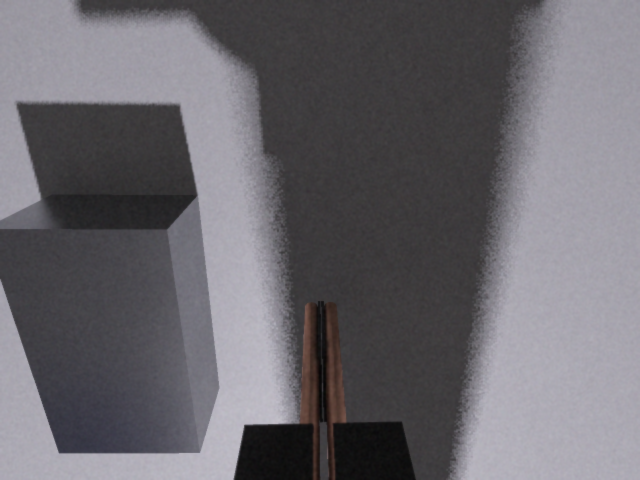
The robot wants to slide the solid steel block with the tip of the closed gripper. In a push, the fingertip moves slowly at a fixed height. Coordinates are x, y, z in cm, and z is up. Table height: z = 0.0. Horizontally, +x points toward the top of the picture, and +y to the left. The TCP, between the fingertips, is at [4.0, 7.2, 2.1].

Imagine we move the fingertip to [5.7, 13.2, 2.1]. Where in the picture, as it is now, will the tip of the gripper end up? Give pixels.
[122, 286]

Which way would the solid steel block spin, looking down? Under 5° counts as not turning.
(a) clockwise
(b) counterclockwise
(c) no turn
b

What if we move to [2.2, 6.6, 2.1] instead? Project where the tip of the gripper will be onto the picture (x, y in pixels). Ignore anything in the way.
[339, 374]

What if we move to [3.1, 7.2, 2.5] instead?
[321, 362]
